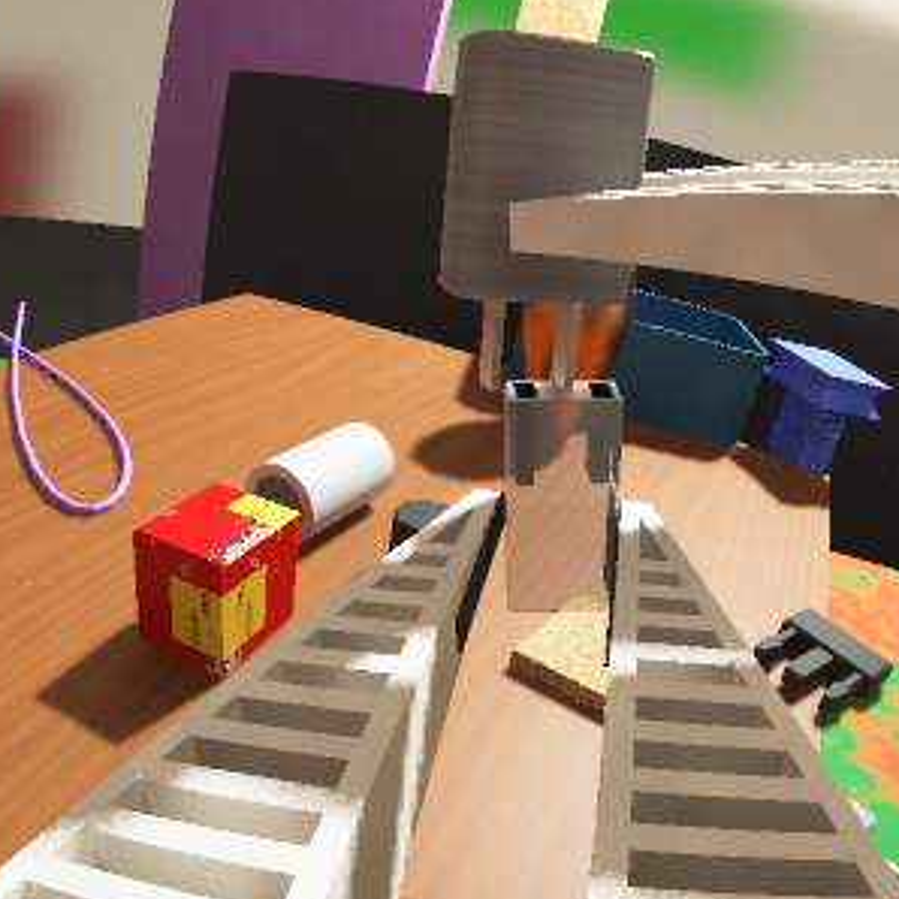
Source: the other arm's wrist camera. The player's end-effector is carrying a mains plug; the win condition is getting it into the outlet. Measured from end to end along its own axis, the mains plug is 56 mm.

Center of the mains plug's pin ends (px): [525, 386]
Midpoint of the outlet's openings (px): [563, 389]
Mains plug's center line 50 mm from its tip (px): [555, 82]
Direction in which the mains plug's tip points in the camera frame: [-0.10, 0.86, 0.50]
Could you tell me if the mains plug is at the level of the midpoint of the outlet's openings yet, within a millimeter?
Yes
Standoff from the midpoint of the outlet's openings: 0.7 mm
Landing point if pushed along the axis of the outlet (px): [525, 390]
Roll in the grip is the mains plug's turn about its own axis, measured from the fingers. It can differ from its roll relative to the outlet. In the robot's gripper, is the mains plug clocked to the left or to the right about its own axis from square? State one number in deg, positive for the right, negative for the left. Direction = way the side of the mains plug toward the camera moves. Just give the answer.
15
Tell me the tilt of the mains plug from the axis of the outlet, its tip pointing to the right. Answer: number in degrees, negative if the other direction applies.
-4
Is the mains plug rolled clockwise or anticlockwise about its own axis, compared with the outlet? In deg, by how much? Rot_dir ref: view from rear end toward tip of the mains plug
Anticlockwise, 15°
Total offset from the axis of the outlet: 6.3 mm
